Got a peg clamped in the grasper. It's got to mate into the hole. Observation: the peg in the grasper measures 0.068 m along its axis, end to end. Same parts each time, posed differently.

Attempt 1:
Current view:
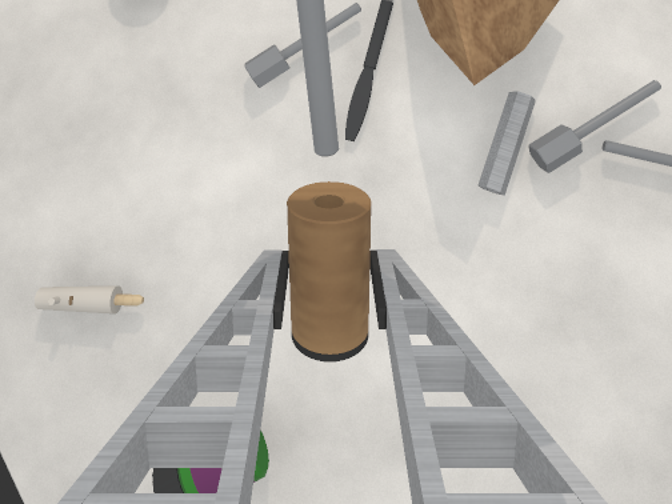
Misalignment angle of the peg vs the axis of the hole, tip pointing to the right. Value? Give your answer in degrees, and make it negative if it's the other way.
5
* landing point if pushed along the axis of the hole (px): (327, 196)

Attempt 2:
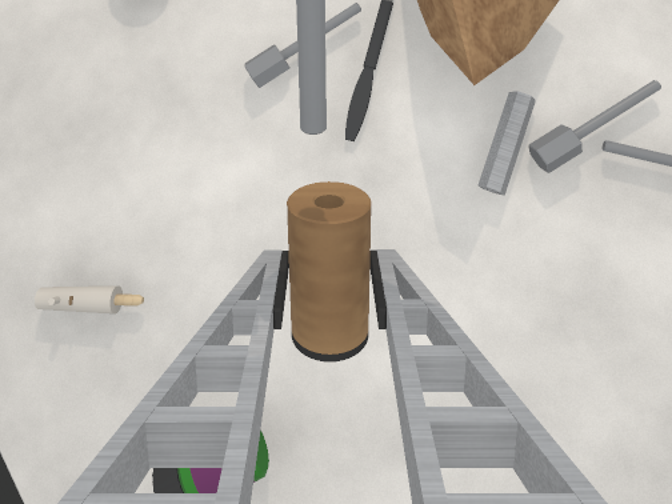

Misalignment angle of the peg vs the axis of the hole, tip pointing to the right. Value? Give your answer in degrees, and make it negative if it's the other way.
0
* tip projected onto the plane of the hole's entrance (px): (314, 207)

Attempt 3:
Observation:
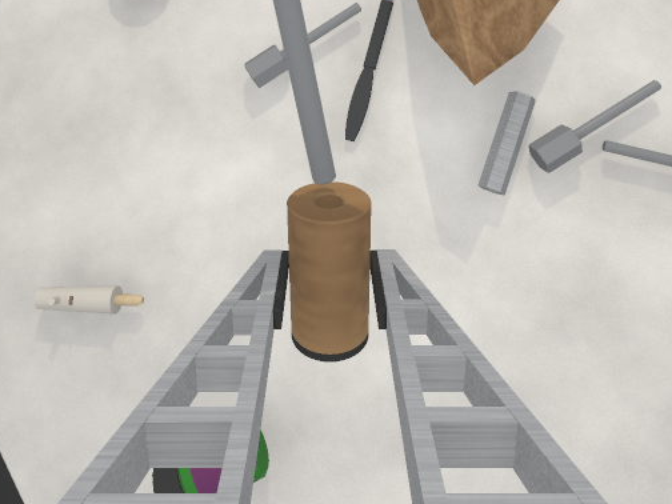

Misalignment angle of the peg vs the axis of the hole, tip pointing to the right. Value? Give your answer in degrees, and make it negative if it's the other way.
10
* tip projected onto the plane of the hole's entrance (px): (324, 192)

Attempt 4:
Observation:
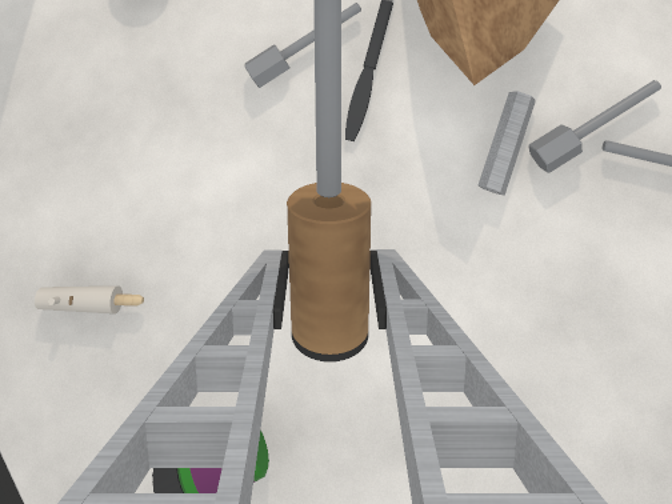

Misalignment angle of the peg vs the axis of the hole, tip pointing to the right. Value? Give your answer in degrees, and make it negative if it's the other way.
0
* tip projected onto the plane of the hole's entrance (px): (329, 200)

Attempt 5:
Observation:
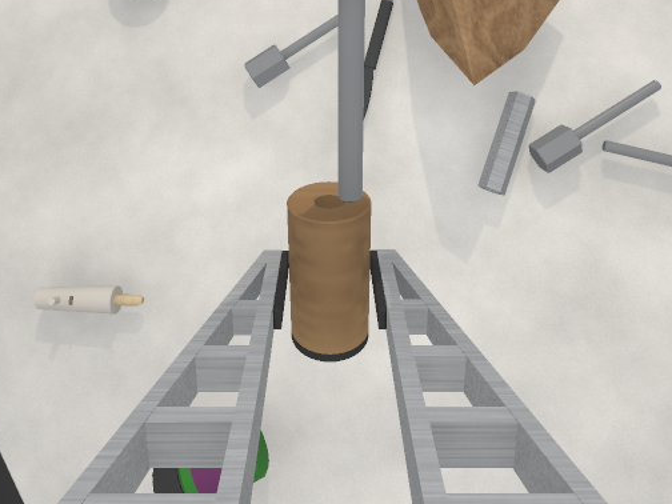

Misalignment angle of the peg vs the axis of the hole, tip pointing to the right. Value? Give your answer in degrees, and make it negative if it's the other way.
0
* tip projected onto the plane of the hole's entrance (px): (350, 198)

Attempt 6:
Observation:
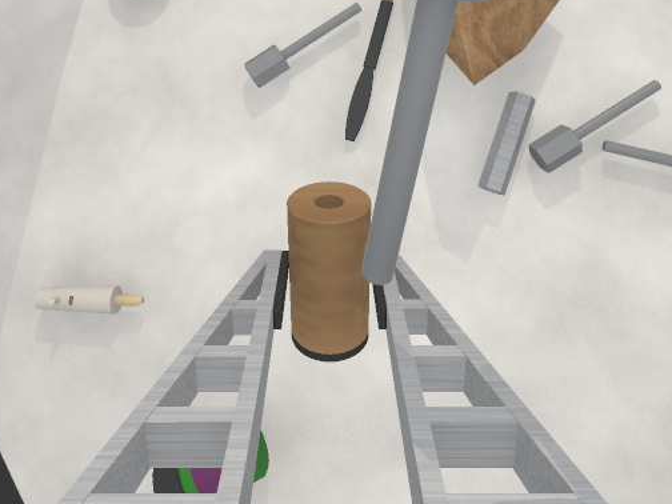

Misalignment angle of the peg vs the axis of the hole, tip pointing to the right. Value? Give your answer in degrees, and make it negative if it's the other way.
-9
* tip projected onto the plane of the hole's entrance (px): (376, 289)

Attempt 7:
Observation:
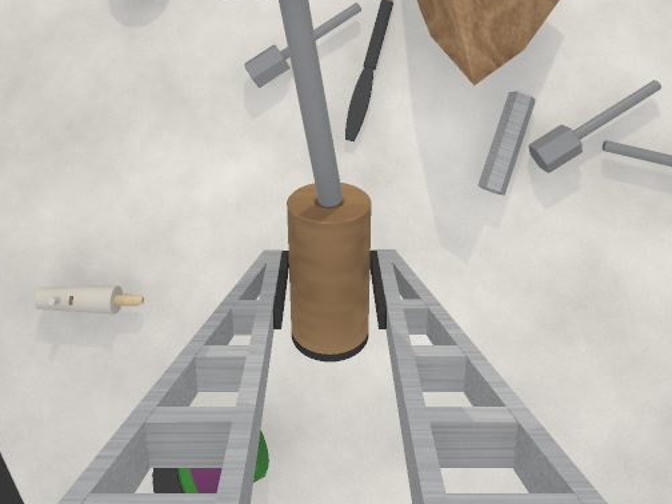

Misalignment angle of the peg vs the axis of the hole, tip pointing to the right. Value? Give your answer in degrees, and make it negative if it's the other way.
8
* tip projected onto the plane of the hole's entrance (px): (331, 203)
